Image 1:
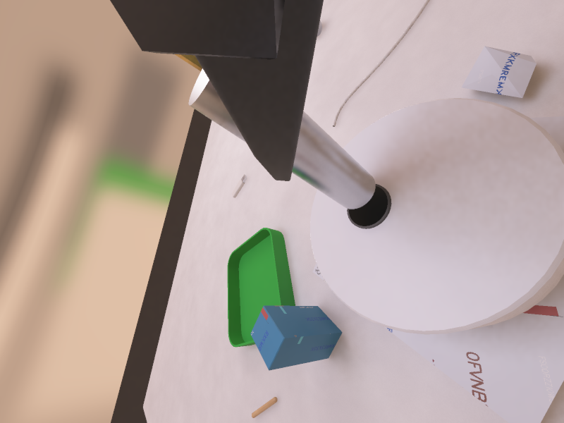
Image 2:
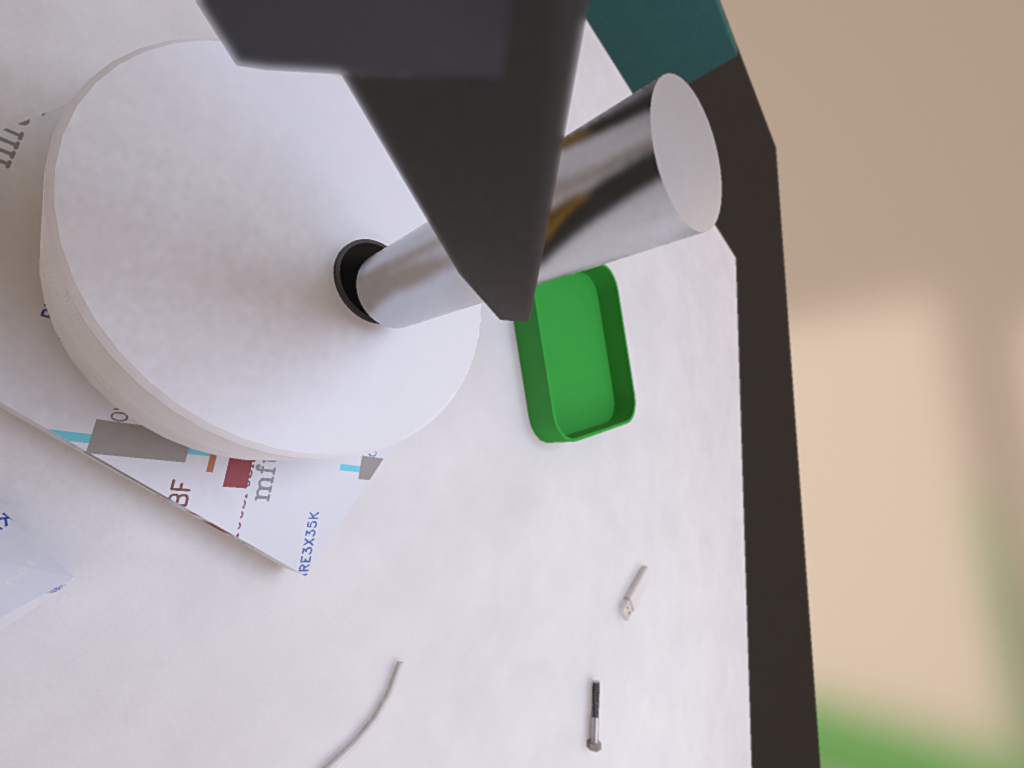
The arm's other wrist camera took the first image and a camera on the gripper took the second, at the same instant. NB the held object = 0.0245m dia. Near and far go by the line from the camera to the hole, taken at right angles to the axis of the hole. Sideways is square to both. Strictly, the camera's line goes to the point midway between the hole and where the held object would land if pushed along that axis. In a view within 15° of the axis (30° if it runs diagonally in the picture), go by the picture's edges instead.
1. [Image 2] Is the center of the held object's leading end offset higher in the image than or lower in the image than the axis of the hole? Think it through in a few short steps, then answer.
Tip at [393, 290], hole at [376, 281]
Gap along the axis ≈ 11.1 mm
Pushed straight in, it lands at [375, 299]
Its miss has a component of 15.7 px toward the bottom of the picture
Scale that way ≈ 3.07 px/mm
Offset = 15.7 / 3.07 = 5.1 mm
Answer: Lower
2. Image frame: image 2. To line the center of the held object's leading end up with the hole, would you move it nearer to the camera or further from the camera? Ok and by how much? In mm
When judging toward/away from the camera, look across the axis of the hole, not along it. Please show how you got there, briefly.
Image 2: tip at [393, 290], hole at [376, 281]
Image 1: tip at [355, 190], hole at [366, 205]
Let g be the gap along the axis, d the offset away from image 2's camera, and s the offset downward in image 2
s ≈ 5.1 mm
In image 2 it looks 2.8 mm out along the axis: 0.59 g + 0.81 d - 0.02 s = 2.8
In image 1 it looks -5.2 mm across the axis (down is positive): 0.99 d - 0.14 s = -5.2
Solving: g = 11.1 mm, d = -4.5 mm
Answer: Further, 4.5 mm
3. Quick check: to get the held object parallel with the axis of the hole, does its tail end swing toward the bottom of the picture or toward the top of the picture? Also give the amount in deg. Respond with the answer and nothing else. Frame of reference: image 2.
0 degrees
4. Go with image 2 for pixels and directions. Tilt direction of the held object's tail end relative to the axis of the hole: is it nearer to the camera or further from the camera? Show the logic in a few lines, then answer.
Tip at [393, 290]
50 mm back along its center line: [492, 245]
If it were straight, that would be at [504, 238]
The difference has a component of 12.8 px nearer to the camera
At about 2.54 px/mm, that's 12.8 / 2.54 = 5.0 mm
Its tail end leans asin(5.0 / 50) = 6° that way, so its tip points further from the camera
Answer: Nearer
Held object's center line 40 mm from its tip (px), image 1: [315, 158]
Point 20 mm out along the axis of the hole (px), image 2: [410, 263]
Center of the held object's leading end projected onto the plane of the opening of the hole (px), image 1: [365, 195]
